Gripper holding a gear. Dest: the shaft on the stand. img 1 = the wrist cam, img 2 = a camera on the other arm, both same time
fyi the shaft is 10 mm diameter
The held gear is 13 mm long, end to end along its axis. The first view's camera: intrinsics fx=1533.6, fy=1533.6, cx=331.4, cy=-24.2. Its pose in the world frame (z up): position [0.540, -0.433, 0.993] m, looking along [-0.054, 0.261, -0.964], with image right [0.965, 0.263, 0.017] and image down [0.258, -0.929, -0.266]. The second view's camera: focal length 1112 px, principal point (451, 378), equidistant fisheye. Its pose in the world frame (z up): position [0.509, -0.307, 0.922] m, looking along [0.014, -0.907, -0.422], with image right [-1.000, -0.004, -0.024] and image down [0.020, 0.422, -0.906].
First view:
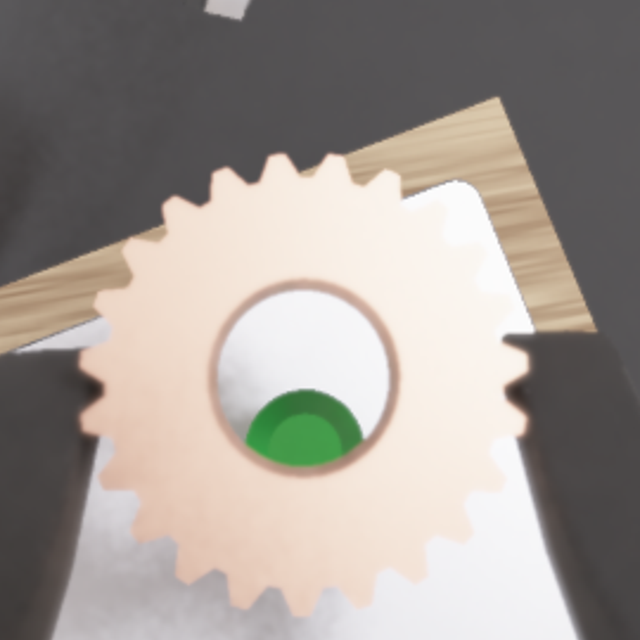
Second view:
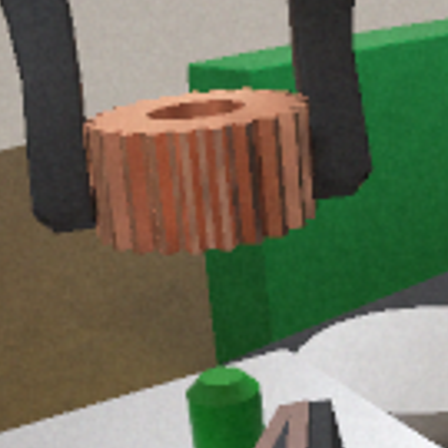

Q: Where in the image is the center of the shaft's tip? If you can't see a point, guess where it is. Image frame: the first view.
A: (305, 452)

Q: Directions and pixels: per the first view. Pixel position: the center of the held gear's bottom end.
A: (302, 378)

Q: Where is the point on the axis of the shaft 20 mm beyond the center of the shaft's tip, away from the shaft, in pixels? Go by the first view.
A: (305, 462)

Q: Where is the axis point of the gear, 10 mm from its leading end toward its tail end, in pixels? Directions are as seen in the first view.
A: (303, 377)

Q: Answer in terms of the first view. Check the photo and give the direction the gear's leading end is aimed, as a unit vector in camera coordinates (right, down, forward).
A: [-0.03, 0.26, 0.97]

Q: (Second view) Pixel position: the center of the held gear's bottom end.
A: (207, 220)

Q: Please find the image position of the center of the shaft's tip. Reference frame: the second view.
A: (221, 375)

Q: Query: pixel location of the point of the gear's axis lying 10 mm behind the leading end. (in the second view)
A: (198, 138)

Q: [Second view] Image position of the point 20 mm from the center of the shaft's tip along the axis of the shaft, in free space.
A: (205, 229)

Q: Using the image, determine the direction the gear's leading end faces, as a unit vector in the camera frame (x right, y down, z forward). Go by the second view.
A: [0.03, 0.91, 0.42]

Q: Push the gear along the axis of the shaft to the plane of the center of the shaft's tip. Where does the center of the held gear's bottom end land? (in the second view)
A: (226, 393)

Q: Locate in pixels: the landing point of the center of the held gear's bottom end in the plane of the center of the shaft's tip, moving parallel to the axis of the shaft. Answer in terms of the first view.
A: (303, 381)

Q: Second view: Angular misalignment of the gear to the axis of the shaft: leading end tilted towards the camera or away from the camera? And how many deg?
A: towards, 0.3°

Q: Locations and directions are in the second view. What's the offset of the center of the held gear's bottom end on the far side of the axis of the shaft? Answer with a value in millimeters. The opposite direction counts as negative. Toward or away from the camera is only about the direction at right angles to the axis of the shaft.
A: -5.5

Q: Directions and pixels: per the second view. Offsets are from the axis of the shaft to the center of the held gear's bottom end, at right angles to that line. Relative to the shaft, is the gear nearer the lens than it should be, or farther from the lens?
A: Nearer

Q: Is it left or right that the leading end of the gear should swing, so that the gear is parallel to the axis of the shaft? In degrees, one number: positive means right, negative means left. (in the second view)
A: -0.5
